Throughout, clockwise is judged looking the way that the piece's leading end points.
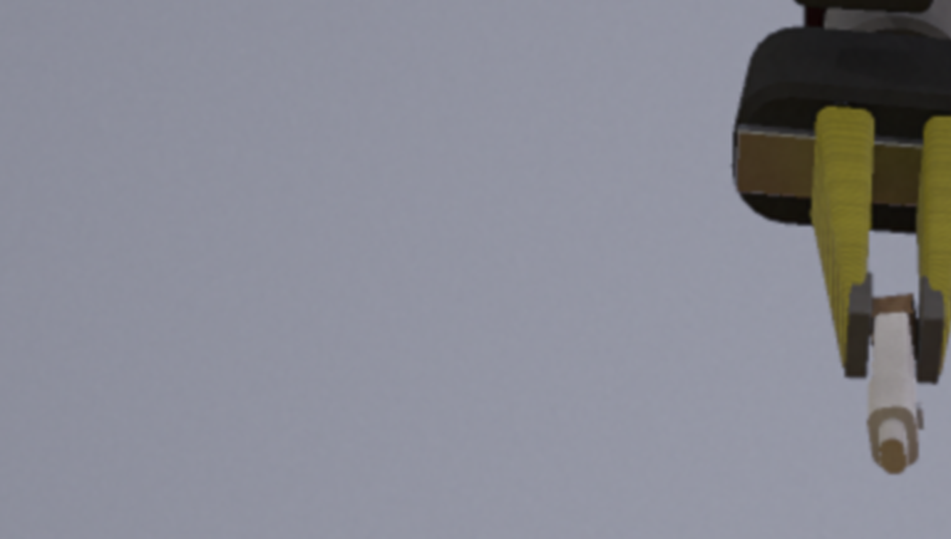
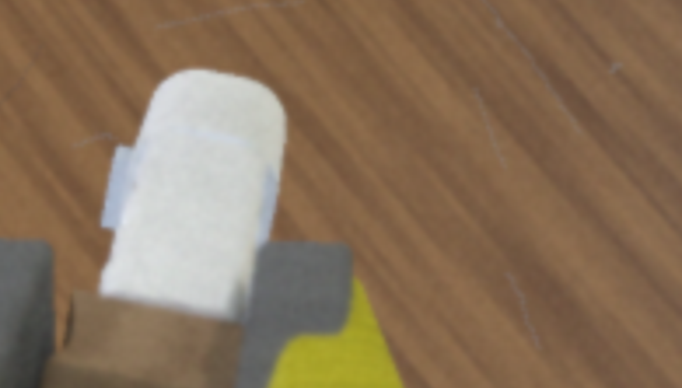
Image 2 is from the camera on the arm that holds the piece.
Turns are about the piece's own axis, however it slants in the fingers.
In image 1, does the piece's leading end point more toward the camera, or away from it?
Toward
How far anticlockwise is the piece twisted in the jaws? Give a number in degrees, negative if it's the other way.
-11.5
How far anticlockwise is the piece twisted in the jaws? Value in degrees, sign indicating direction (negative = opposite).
-11.5
